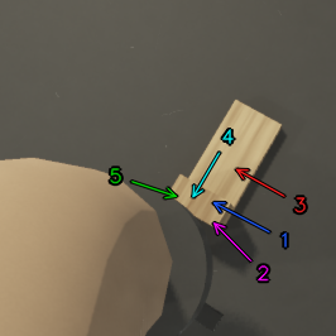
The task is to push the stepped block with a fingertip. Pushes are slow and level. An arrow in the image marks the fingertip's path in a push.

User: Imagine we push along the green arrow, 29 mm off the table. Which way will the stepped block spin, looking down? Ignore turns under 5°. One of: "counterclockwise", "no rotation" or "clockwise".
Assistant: counterclockwise
